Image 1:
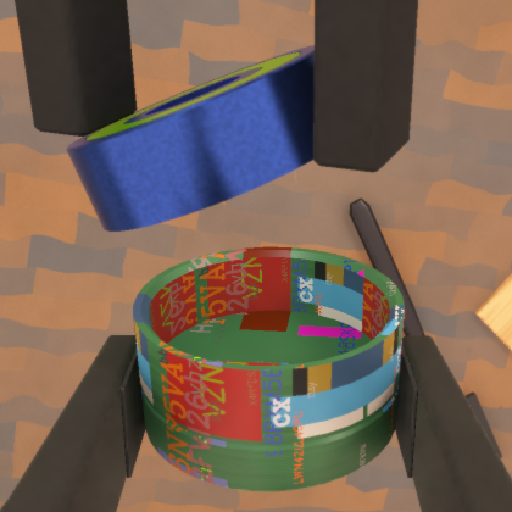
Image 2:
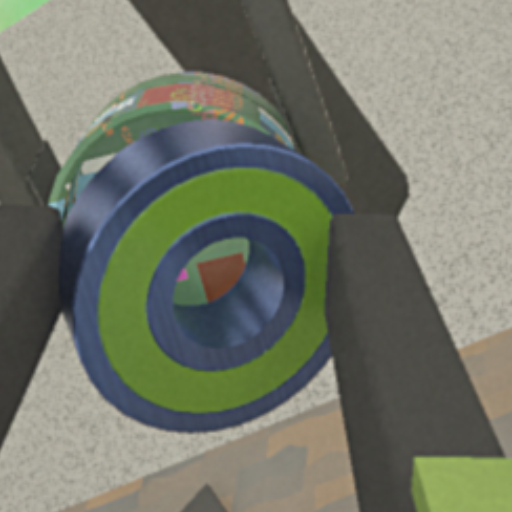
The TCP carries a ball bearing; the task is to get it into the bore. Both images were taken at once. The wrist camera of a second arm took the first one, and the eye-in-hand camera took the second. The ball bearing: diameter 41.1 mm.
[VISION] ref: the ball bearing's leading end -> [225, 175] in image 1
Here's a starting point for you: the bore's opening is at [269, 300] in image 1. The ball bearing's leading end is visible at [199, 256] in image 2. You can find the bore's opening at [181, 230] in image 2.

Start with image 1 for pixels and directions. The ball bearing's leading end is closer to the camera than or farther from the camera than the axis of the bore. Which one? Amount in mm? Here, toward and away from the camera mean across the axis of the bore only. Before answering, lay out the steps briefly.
Image 1: leading end at [225, 175], bore at [269, 300]
Image 2: leading end at [199, 256], bore at [181, 230]
Let g be the gap along the axis, d the offset away from image 1's camera, and s the offset to the right in image 1
s ≈ -6.6 mm
In image 1 it looks 19.6 mm out along the axis: 0.89 g + 0.45 d + 0.01 s = 19.6
In image 2 it looks 3.1 mm across the axis (right is positive): 0.57 d - 0.82 s = 3.1
Solving: g = 24.1 mm, d = -4.1 mm
Answer: Closer, 4.1 mm

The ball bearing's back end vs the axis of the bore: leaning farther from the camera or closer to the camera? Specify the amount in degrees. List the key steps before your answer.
If it were straight, the ball bearing would be seen about 72° from end-on
It's seen about 81° from end-on
Its back end leans 81 - 72 = 9° farther from the camera, so its leading end points closer to the camera
Answer: Farther, 9 deg

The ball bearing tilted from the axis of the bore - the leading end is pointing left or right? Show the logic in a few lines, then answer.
Leading end at [225, 175]
10 mm back along its center line: [200, 113]
If it were straight, that would be at [222, 110]
The difference has a component of 22.6 px left
At about 6.65 px/mm, that's 22.6 / 6.65 = 3.4 mm
Its back end leans asin(3.4 / 10) = 20° that way, so its leading end points right
Answer: Right

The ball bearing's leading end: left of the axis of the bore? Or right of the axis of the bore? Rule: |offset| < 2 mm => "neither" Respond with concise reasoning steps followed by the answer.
Leading end at [225, 175], bore at [269, 300]
Gap along the axis ≈ 23.9 mm
Pushed straight in, it lands at [231, 311]
Its miss has a component of 38.3 px left
Scale that way ≈ 5.82 px/mm
Offset = 38.3 / 5.82 = 6.6 mm
Answer: Left
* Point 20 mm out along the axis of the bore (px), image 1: [267, 190]
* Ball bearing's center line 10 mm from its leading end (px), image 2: [222, 284]
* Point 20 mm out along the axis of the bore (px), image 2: [171, 283]
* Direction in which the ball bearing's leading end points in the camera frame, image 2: [-0.40, -0.22, 0.89]
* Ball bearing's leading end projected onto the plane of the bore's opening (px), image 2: [207, 197]
